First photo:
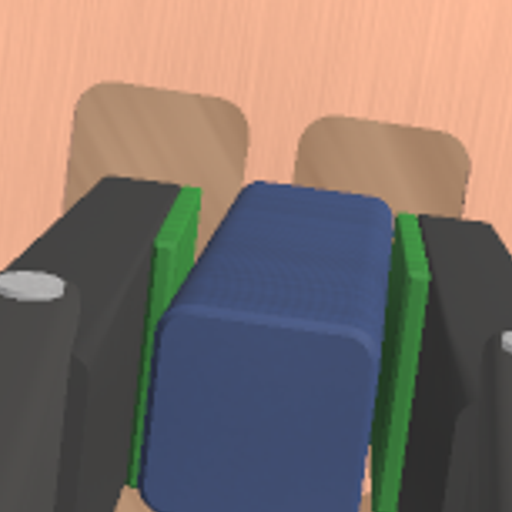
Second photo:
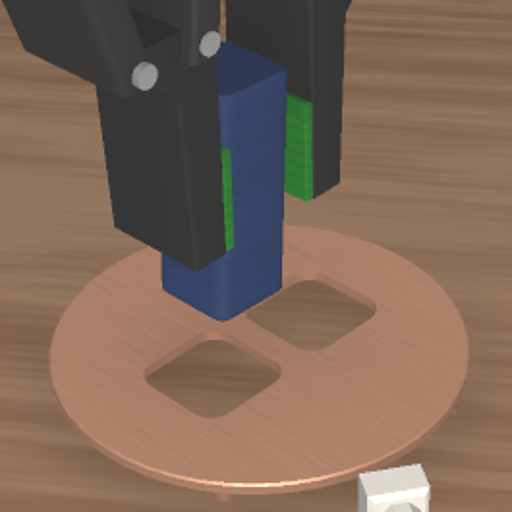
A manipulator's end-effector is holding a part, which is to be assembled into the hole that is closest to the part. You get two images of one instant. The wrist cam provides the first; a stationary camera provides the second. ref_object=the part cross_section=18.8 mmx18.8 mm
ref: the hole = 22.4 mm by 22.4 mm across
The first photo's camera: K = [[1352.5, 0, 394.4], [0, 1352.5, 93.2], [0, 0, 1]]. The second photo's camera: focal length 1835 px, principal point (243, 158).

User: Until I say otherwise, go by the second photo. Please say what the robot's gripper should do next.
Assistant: Swing the part's back end 3° left and 2° closer to the camera, pivoting on its tip. Move the part 2.7 mm left and 8.7 mm closer to the camera. Then push it straight in.
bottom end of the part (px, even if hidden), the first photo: (308, 263)
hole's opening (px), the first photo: (376, 207)
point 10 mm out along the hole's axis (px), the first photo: (378, 226)
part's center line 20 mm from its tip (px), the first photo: (291, 315)
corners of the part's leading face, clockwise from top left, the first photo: (244, 183), (390, 203), (370, 343), (227, 323)
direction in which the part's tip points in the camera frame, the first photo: [0.02, -0.14, 0.99]
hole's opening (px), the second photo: (212, 373)
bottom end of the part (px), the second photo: (221, 289)
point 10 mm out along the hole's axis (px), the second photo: (210, 333)
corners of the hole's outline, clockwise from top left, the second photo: (133, 374), (213, 324), (291, 371), (211, 424)
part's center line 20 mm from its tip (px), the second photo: (222, 203)
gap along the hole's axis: 14.3 mm
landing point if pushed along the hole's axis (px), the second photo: (224, 345)
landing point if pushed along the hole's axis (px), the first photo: (310, 233)
